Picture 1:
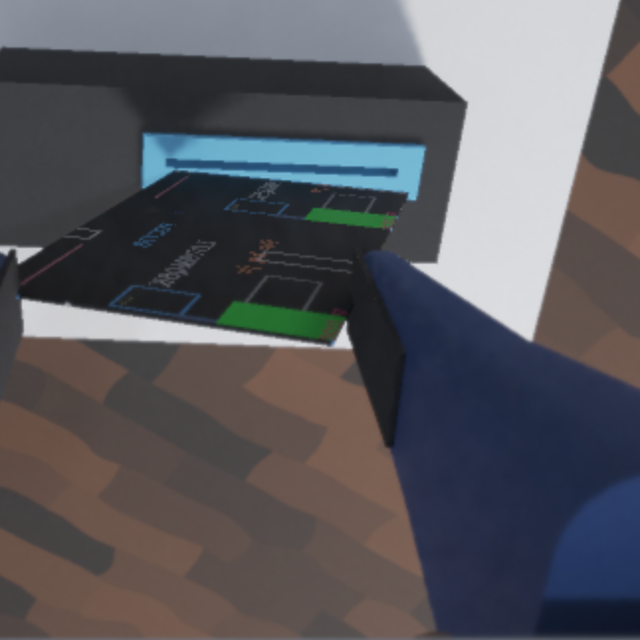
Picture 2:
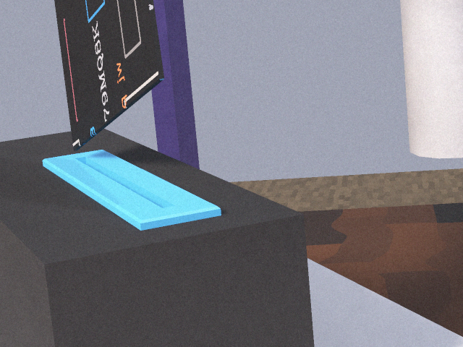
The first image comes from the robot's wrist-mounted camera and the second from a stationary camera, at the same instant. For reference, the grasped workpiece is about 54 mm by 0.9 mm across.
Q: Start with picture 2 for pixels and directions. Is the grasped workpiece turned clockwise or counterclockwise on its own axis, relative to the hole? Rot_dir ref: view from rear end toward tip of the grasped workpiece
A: counterclockwise
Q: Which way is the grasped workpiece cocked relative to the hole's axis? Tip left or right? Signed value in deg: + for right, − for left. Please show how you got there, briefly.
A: Tip at (113, 119)
20 mm back along its center line: (99, 13)
If it were straight, that would be at (100, 8)
The difference has a component of 2.1 px left
At about 5.58 px/mm, that's 2.1 / 5.58 = 0.4 mm
Its rear end leans asin(0.4 / 20) = 1° that way, so its tip points right
Answer: 1
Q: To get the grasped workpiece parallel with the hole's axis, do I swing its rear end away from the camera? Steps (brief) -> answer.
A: If it were straight, the grasped workpiece would be seen about 82° from end-on
It's seen about 102° from end-on
Its rear end leans 102 - 82 = 20° away from the camera, so its tip points toward the camera
Answer: no
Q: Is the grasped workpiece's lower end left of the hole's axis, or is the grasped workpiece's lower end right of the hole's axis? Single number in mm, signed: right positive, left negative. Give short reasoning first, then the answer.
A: Tip at (113, 119), hole at (119, 179)
Gap along the axis ≈ 11.0 mm
Pushed straight in, it lands at (120, 179)
Its miss has a component of 1.4 px right
Scale that way ≈ 5.5 px/mm
Offset = 1.4 / 5.5 = 0.3 mm
Answer: 0.3
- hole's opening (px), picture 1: (282, 167)
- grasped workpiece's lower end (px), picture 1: (287, 182)
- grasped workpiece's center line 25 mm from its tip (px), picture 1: (258, 209)
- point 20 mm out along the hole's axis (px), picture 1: (290, 196)
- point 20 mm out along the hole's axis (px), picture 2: (106, 70)
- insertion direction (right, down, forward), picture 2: [0.09, 0.97, 0.20]
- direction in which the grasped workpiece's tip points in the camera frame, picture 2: [0.15, 0.98, -0.14]
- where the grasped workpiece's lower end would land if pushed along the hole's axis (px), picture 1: (282, 167)
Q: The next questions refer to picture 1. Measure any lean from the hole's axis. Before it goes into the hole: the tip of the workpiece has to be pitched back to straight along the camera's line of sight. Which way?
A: Toward the lens
